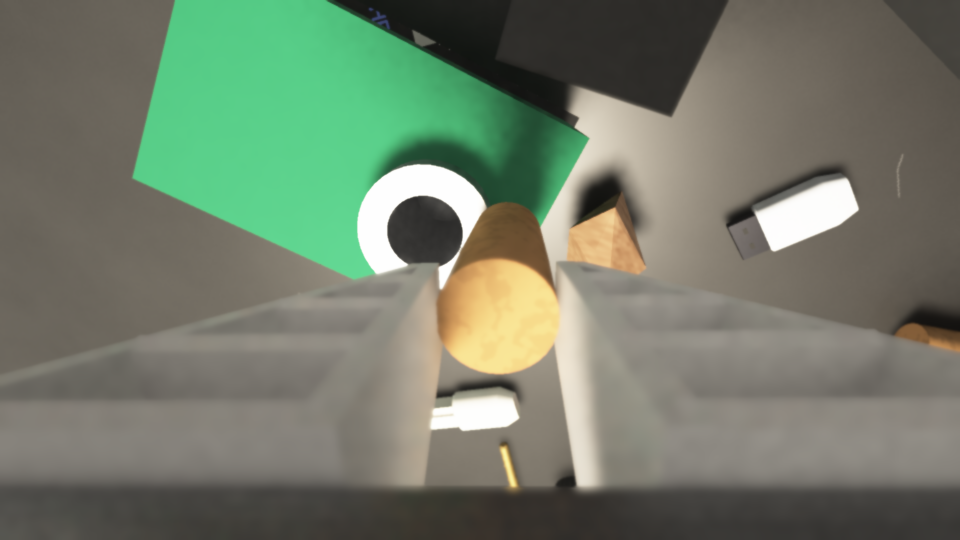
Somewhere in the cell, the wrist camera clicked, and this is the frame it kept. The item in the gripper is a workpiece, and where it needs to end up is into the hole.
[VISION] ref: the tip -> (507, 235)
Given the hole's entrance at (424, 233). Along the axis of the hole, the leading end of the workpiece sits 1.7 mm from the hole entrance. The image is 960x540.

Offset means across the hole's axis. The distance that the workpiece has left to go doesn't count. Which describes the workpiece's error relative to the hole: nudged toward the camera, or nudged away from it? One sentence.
It's nudged toward the camera.
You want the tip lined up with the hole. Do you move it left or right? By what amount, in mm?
18.3 mm left
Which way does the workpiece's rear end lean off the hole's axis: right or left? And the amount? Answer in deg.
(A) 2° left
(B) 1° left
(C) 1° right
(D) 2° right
A
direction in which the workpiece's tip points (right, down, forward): [0.08, -0.34, 0.94]
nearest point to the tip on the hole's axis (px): (423, 235)
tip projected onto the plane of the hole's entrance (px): (507, 233)
